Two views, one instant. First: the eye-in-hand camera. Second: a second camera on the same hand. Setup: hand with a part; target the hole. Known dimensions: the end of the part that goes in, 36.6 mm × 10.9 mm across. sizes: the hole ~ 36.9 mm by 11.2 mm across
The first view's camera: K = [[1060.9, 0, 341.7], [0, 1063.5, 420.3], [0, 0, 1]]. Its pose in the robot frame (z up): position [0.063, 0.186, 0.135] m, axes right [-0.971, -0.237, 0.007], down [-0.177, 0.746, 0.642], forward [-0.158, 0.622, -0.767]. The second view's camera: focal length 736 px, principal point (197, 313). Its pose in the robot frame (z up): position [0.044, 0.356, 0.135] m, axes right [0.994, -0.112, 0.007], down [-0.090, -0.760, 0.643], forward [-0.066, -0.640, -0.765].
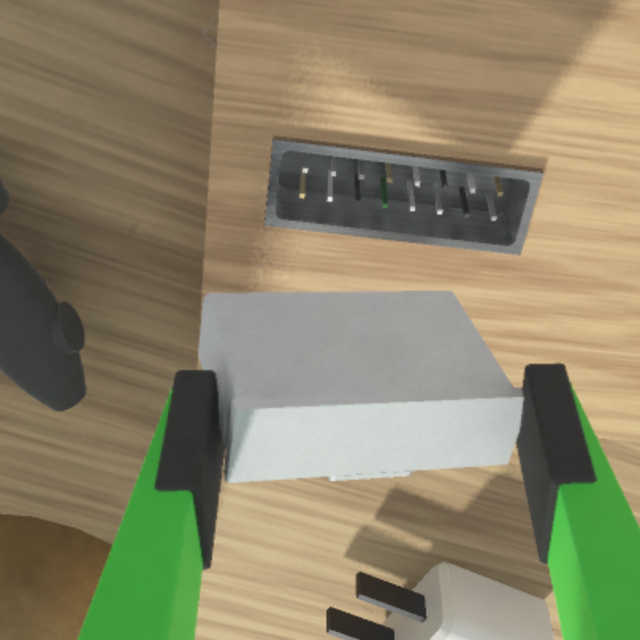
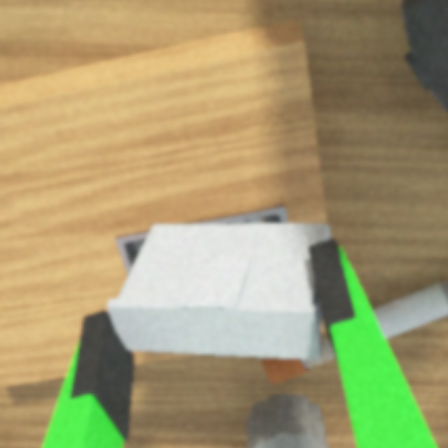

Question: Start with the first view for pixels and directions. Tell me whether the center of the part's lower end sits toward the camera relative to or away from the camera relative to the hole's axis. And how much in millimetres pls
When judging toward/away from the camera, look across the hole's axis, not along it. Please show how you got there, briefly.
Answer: The first view: leading end at (328, 323), hole at (401, 199)
The second view: leading end at (240, 245), hole at (205, 247)
Let g be the gap along the axis, d the offset away from the first view's camera, and s the offset to the right in the first view
s ≈ -11.5 mm
In the first view it looks 15.8 mm out along the axis: 0.48 g + 0.88 d + 0.07 s = 15.8
In the second view it looks -0.3 mm out along the axis: 0.57 g - 0.76 d + 0.3 s = -0.3
Solving: g = 17.8 mm, d = 9.2 mm
=> away, 9.2 mm
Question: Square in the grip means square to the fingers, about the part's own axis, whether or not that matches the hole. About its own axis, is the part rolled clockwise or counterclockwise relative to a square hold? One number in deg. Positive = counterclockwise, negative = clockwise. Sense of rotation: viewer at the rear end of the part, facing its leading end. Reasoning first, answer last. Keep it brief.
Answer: Across its leading end, its midline runs from (200, 325) to (446, 320)
Square in the fingers, that would run from (200, 346) to (450, 301)
So it's rolled about 11° clockwise
=> -11
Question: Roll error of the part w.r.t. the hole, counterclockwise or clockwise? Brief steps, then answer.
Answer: Across its leading end, its midline runs from (200, 325) to (446, 320)
Matched to the hole, that would run from (200, 329) to (447, 317)
So it's rolled about 2° clockwise
=> clockwise
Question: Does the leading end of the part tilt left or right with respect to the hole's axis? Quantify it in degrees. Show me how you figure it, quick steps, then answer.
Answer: Leading end at (328, 323)
20 mm back along its center line: (368, 411)
If it were straight, that would be at (327, 413)
The difference has a component of 40.9 px right
At about 7.83 px/mm, that's 40.9 / 7.83 = 5.2 mm
Its rear end leans asin(5.2 / 20) = 15° that way, so its leading end points left
=> left, 15°
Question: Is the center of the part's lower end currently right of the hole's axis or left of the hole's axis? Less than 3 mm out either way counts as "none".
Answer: left
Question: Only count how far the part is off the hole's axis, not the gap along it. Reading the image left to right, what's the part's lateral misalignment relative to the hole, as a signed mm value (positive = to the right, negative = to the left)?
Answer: -11.5 mm
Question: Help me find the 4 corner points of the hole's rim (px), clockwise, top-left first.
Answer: (281, 149), (532, 180), (513, 246), (274, 218)
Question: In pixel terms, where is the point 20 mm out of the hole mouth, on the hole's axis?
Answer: (409, 271)
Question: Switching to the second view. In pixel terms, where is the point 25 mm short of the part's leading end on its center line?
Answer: (212, 330)
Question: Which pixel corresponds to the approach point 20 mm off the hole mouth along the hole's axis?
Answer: (206, 301)
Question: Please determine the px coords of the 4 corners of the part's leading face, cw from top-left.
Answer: (151, 224), (329, 222), (332, 266), (162, 265)
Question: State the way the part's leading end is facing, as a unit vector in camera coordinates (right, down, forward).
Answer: [0.24, -0.68, 0.69]
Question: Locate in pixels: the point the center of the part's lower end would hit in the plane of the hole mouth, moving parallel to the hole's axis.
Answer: (236, 199)
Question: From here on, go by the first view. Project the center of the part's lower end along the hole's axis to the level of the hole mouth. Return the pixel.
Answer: (328, 257)
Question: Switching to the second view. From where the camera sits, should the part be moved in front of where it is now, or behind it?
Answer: behind
